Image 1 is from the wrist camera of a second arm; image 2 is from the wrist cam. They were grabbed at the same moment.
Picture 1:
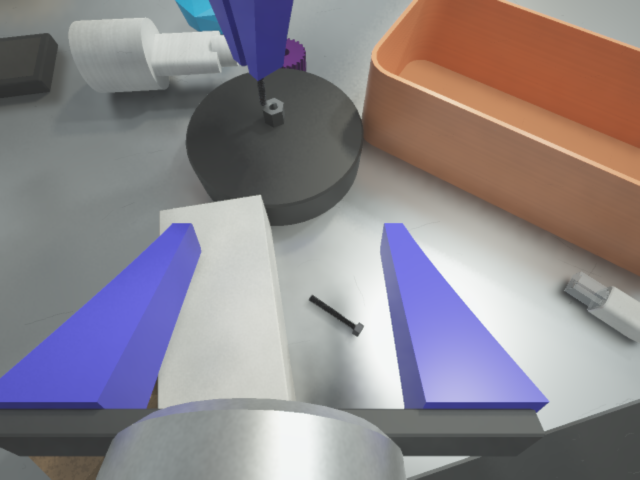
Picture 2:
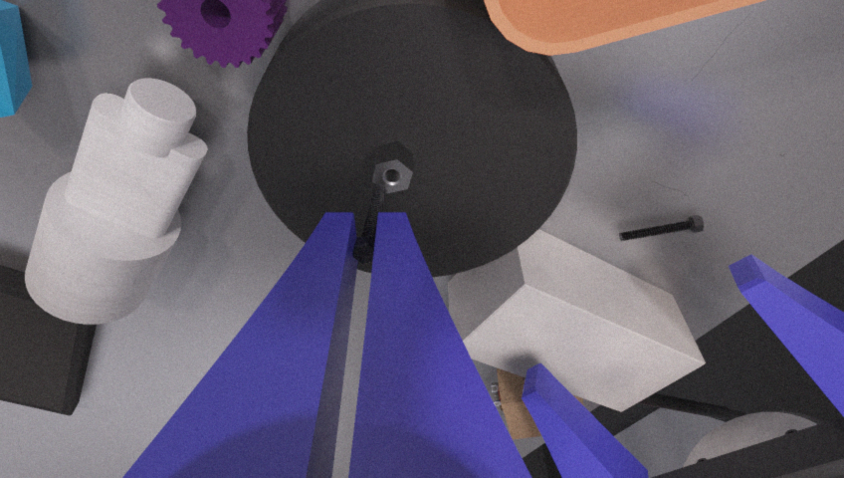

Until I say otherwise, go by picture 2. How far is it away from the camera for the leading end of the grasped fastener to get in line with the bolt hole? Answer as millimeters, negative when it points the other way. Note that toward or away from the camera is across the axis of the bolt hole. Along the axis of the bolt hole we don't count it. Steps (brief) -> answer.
Picture 2: tip at [380, 189], bolt hole at [392, 177]
Picture 1: tip at [263, 104], bolt hole at [273, 106]
Let g be the gap along the axis, d the offset away from picture 2's camera, and s the offset to the right in picture 2
s ≈ -3.3 mm
In picture 2 it looks 4.2 mm out along the axis: 0.58 g + 0.81 d + 0.01 s = 4.2
In picture 1 it looks 1.8 mm out along the axis: 0.72 g - 0.29 d - 0.63 s = 1.8
Solving: g = 1.3 mm, d = 4.3 mm
Answer: -4.3

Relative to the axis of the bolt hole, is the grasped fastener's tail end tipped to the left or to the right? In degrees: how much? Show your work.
Tip at [380, 189]
30 mm back along its center line: [365, 249]
If it were straight, that would be at [373, 258]
The difference has a component of 8.2 px to the left
At about 3.85 px/mm, that's 8.2 / 3.85 = 2.1 mm
Its tail end leans asin(2.1 / 30) = 4° that way, so its tip points to the right
Answer: left, 4 degrees

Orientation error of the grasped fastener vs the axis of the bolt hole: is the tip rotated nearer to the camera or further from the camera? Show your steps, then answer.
If it were straight, the grasped fastener would be seen about 37° from end-on
It's seen about 32° from end-on
Its tail end leans 37 - 32 = 5° nearer to the camera, so its tip points further from the camera
Answer: further
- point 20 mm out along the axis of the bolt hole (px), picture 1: [268, 76]
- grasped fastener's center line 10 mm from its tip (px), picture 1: [261, 88]
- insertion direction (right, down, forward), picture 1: [-0.02, 0.40, 0.92]
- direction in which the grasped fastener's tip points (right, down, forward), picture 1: [-0.05, 0.50, 0.86]
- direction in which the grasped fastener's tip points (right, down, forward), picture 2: [0.06, -0.60, 0.80]
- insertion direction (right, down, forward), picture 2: [0.00, -0.68, 0.73]
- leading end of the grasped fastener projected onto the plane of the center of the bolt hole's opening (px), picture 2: [380, 187]
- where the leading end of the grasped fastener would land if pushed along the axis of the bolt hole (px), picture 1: [263, 105]
